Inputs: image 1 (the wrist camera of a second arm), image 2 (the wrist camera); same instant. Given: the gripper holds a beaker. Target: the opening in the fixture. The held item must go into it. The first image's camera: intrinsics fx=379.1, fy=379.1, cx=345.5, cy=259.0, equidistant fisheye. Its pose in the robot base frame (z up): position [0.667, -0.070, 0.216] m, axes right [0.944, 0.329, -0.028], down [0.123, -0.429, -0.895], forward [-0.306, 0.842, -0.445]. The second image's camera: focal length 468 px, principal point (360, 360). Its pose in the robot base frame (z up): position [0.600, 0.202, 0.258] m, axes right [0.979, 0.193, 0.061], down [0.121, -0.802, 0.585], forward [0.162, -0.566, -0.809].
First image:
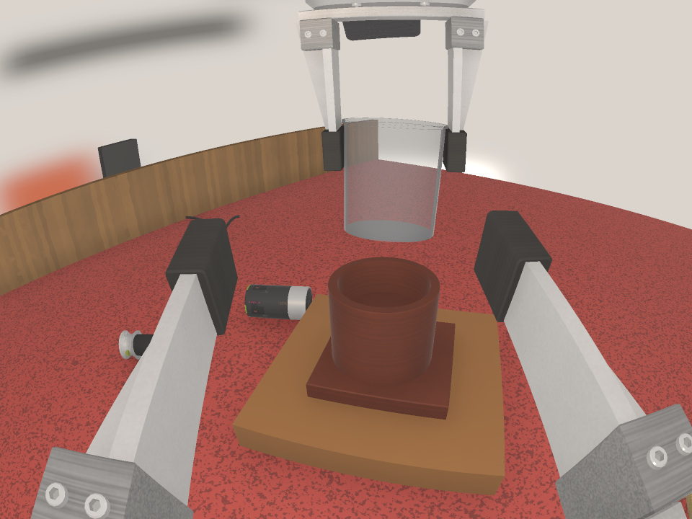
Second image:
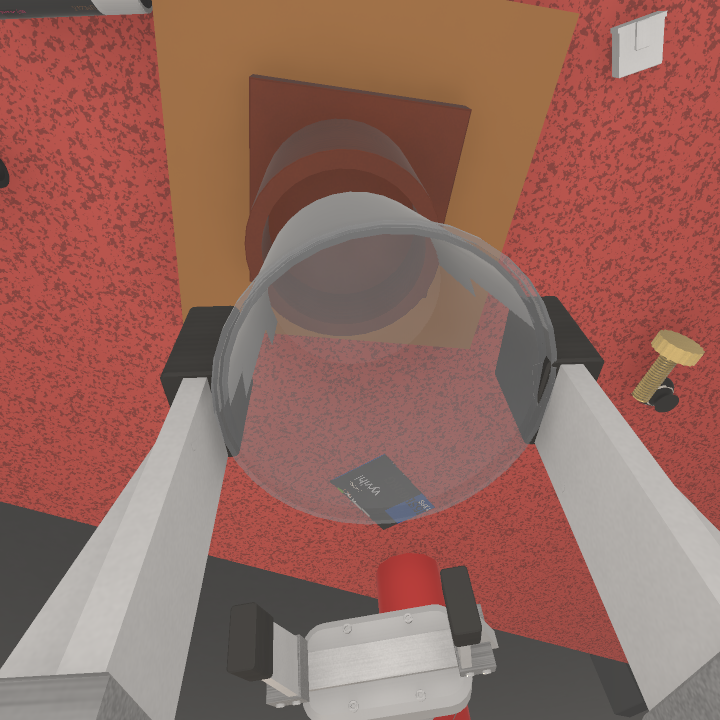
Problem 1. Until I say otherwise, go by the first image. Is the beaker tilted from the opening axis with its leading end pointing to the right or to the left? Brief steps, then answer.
Leading end at (388, 230)
50 mm back along its center line: (393, 148)
If it were straight, that would be at (389, 149)
The difference has a component of 4.1 px to the right
At about 1.73 px/mm, that's 4.1 / 1.73 = 2.4 mm
Its back end leans asin(2.4 / 50) = 3° that way, so its leading end points to the left
=> Left

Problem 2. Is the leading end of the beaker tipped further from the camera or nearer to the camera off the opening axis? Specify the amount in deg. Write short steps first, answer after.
If it were straight, the beaker would be seen about 68° from end-on
It's seen about 77° from end-on
Its back end leans 77 - 68 = 9° further from the camera, so its leading end points nearer to the camera
=> Nearer, 9 degrees

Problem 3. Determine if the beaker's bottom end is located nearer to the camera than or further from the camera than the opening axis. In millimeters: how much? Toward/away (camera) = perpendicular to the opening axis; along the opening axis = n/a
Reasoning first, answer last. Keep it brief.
The first image: leading end at (388, 230), opening at (384, 281)
The second image: leading end at (355, 285), opening at (344, 254)
Let g be the gap along the axis, d the offset away from the first image's camera, and s the offset to the right in the first image
s ≈ 2.3 mm
In the first image it looks 31.0 mm out along the axis: 0.87 g + 0.5 d = 31.0
In the second image it looks 9.6 mm out along the axis: 0.39 g - 0.92 d + 0.02 s = 9.6
Solving: g = 33.5 mm, d = 3.8 mm
=> Further, 3.8 mm
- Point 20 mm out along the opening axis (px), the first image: (384, 253)
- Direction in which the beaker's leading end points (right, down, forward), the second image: [-0.10, -0.45, 0.89]
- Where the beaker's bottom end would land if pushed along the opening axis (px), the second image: (350, 243)
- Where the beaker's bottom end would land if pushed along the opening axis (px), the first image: (387, 278)

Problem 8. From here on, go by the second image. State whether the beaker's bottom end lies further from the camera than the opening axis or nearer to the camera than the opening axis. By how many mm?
Nearer, 3.9 mm

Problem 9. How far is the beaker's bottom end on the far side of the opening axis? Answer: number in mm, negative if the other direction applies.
-3.9
